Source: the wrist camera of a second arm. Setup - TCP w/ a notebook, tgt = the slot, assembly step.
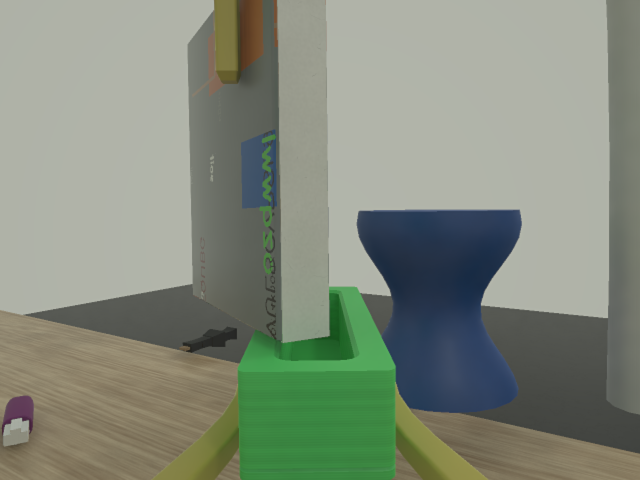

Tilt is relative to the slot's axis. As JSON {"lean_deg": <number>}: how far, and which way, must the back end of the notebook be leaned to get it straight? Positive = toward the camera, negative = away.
{"lean_deg": 2}
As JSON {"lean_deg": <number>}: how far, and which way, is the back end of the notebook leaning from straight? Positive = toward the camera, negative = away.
{"lean_deg": -2}
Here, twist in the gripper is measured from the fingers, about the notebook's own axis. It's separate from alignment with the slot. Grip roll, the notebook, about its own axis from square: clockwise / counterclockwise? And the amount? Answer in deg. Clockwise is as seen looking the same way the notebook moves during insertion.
Counterclockwise, 28°
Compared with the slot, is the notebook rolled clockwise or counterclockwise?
Counterclockwise
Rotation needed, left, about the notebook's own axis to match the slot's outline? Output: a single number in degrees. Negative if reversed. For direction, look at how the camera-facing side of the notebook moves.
28
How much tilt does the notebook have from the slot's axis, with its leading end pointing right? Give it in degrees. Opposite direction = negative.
0
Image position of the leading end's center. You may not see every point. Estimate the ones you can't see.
(247, 311)
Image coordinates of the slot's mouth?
(316, 315)
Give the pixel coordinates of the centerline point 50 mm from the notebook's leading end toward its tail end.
(244, 145)
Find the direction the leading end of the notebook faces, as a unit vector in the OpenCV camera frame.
[0.01, 1.00, 0.04]
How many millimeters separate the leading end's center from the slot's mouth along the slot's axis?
1.3 mm
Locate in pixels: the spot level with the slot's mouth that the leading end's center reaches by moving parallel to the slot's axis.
(247, 315)
